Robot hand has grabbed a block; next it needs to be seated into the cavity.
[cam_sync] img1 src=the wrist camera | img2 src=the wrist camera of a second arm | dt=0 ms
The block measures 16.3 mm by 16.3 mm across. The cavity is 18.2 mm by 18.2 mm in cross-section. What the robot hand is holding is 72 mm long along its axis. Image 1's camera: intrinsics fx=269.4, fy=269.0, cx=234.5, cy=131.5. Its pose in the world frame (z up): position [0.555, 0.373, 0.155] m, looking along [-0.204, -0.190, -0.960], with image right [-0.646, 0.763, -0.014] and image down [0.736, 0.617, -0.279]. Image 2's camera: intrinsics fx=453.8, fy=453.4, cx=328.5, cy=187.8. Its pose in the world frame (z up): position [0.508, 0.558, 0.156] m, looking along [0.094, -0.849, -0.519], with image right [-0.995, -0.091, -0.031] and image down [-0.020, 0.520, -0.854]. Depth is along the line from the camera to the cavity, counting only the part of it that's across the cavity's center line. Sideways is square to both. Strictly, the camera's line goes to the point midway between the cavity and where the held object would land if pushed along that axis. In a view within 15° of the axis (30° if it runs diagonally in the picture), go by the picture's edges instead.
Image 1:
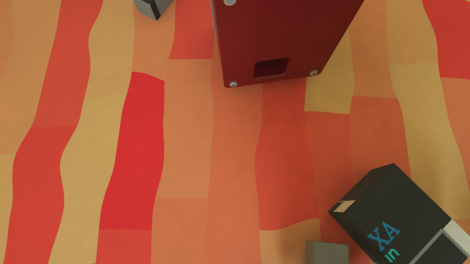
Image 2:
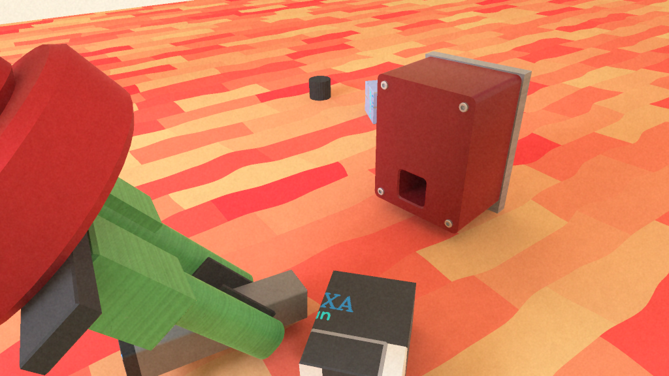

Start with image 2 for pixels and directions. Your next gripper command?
Swing the block's rear end 13° toward the bottom of the picture and 6° toward the viewer, pivoting on its tip. Move the block 14 mm toward the top of the picture and 1 mm away from the viewer. Then push it straight in.
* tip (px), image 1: (325, 242)
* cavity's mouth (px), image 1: (271, 69)
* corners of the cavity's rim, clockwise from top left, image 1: (255, 62), (290, 57), (284, 74), (254, 79)
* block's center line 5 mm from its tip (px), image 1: (326, 253)
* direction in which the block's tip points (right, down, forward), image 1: [0.09, -0.93, 0.34]
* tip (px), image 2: (299, 293)
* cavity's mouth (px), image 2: (411, 188)
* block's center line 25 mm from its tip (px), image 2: (244, 312)
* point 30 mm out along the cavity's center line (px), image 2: (375, 210)
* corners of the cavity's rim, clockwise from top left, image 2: (399, 169), (425, 180), (423, 208), (397, 196)
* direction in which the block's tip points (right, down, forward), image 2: [0.87, -0.22, 0.44]
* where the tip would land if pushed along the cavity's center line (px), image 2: (425, 208)
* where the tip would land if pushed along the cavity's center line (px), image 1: (287, 74)
